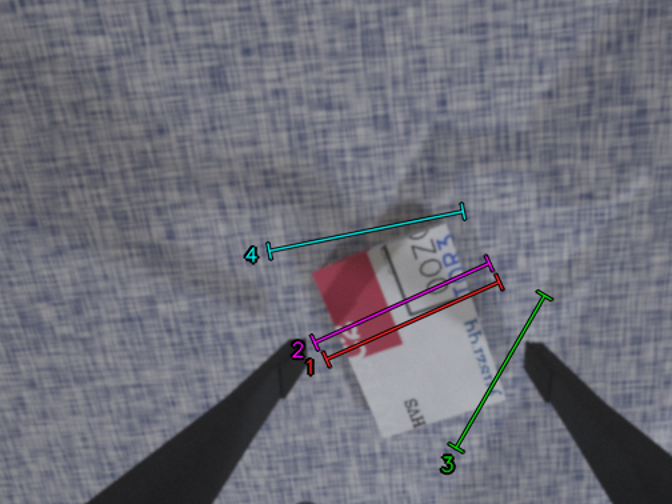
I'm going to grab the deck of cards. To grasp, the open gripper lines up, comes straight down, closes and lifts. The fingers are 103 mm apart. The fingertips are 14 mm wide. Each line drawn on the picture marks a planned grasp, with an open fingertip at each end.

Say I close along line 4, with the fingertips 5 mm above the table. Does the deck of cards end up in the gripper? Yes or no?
No
